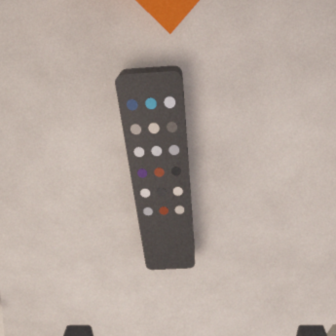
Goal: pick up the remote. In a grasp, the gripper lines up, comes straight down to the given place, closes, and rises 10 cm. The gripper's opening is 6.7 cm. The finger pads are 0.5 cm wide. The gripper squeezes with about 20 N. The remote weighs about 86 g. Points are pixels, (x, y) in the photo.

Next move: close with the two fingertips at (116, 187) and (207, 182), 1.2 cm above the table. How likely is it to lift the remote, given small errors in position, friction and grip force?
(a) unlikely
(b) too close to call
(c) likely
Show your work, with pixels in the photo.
Way in: clear.
The fingers overlap it by 0.5 cm from their tips.
Width at the pads: 4.1 cm
Once gripped, the pads press on it head-on.
Weight: about 86 g
Center of mass: (161, 181), 0.1 cm horizontally from the middle of where it's gripped
The pads can hold that.
Answer: c
